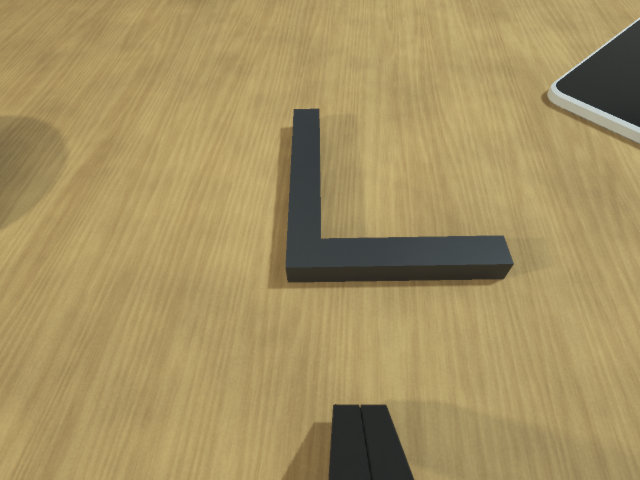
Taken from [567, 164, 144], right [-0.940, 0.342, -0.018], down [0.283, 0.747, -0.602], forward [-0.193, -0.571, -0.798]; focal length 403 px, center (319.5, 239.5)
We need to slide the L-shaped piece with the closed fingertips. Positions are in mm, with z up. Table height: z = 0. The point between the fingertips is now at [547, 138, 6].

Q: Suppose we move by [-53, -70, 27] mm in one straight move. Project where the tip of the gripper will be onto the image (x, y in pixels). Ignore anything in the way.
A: [416, 177]

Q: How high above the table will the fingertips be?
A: 32 mm

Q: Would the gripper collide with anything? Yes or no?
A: No
